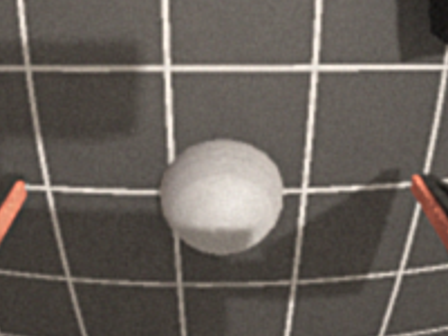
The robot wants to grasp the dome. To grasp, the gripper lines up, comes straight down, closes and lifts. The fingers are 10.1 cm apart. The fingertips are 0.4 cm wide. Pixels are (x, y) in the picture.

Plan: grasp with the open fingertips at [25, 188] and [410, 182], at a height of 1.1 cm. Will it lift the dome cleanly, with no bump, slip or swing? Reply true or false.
false
